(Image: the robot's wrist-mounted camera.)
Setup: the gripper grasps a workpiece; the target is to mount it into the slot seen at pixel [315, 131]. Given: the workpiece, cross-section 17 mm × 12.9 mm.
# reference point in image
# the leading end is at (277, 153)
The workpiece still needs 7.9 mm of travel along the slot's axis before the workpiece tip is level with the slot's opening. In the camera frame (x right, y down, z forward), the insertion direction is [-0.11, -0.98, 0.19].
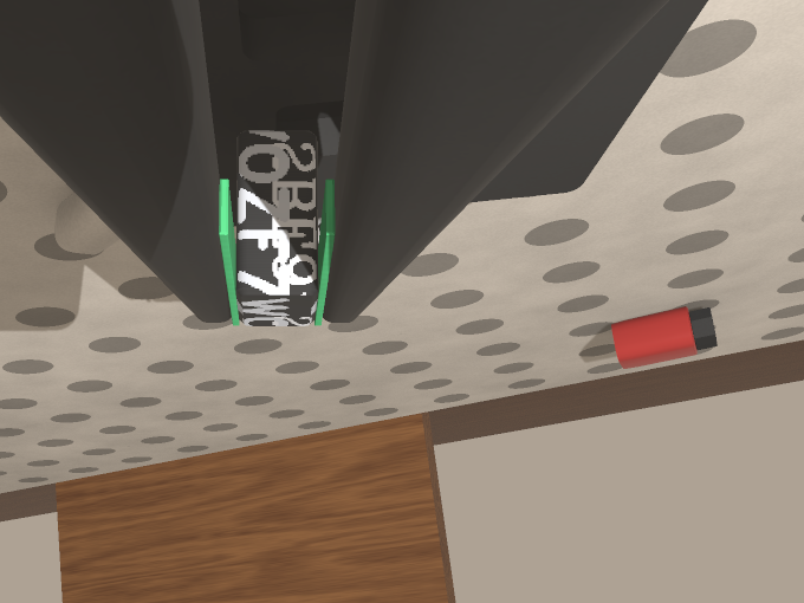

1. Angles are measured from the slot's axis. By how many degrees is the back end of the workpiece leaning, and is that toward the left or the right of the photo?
6°, toward the left.
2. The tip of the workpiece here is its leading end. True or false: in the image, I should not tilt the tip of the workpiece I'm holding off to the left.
False
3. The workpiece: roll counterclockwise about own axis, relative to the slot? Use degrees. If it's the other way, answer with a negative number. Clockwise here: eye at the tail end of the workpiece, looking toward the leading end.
-1
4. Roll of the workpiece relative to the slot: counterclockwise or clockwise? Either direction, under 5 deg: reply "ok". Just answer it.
ok
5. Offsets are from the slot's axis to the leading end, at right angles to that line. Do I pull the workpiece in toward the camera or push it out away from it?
Push it out away from the camera, 8 mm.
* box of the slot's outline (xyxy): [275, 99, 357, 160]
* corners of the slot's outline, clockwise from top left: (275, 107), (357, 99), (350, 153), (276, 160)
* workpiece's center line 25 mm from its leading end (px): (277, 294)
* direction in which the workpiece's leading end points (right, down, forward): [0.00, -0.98, 0.19]
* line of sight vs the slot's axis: 60 deg
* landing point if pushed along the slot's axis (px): (272, 111)
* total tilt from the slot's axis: 6 deg
